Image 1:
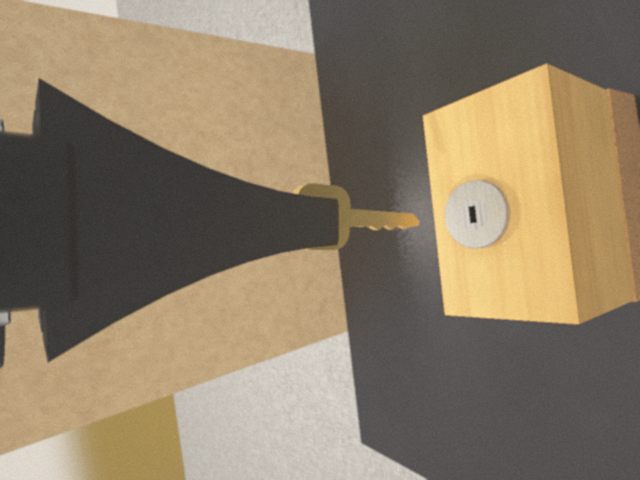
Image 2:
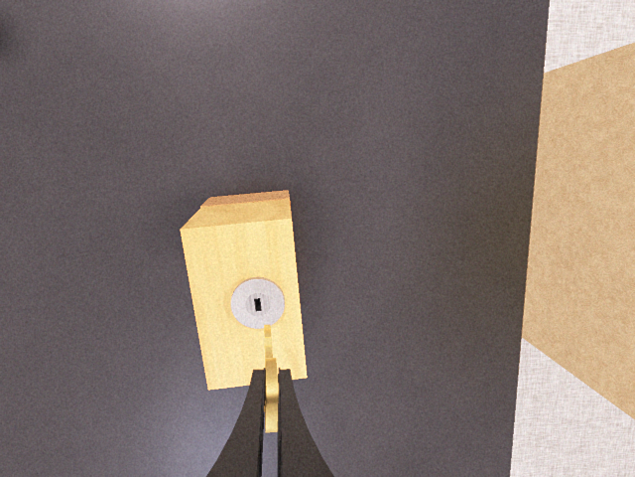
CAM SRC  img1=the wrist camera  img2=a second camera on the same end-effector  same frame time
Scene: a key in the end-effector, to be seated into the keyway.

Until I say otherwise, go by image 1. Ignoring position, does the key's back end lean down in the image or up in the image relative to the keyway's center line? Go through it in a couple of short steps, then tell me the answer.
Tip at (415,223)
30 mm back along its center line: (349,219)
If it were straight, that would be at (352,226)
The difference has a component of 7.1 px up in the image
At about 3.2 px/mm, that's 7.1 / 3.2 = 2.2 mm
Its back end leans asin(2.2 / 30) = 4° that way, so its tip points down in the image
=> Up
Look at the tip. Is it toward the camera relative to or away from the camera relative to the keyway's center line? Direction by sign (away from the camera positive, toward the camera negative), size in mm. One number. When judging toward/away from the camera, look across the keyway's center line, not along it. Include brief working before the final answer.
Image 1: tip at (415,223), keyway at (472,214)
Image 2: tip at (267,326), keyway at (257,304)
Let g be the gap along the axis, d the offset away from image 1's camera, and s the offset downward in image 1
s ≈ 2.4 mm
In image 1 it looks 18.9 mm out along the axis: 0.54 g + 0.84 d - 0.01 s = 18.9
In image 2 it looks 4.9 mm across the axis (right is positive): 0.99 d - 0.12 s = 4.9
Solving: g = 26.9 mm, d = 5.2 mm
=> 5.2
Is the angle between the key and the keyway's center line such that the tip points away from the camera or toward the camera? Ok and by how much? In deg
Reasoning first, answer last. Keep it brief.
If it were straight, the key would be seen about 40° from end-on
It's seen about 43° from end-on
Its back end leans 43 - 40 = 3° away from the camera, so its tip points toward the camera
=> Toward, 3 degrees
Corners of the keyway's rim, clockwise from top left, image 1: (468,206), (475,205), (477,222), (470,223)
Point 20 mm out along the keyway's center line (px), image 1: (440,215)
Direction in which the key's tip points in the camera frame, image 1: [0.83, 0.02, 0.56]
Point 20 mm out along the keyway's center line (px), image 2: (255,324)
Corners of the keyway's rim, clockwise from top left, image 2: (253,298), (260,298), (261,310), (255,311)
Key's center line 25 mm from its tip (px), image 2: (269,363)
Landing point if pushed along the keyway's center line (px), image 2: (268,300)
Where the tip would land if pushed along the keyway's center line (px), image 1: (460,221)
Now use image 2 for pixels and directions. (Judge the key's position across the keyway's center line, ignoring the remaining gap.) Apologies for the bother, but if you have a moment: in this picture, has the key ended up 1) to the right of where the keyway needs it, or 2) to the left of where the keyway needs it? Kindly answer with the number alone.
1
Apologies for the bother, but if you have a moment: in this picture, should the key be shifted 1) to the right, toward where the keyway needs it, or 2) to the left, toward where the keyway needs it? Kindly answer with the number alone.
2
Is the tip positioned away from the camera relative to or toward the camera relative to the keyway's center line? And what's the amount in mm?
Toward, 2.8 mm
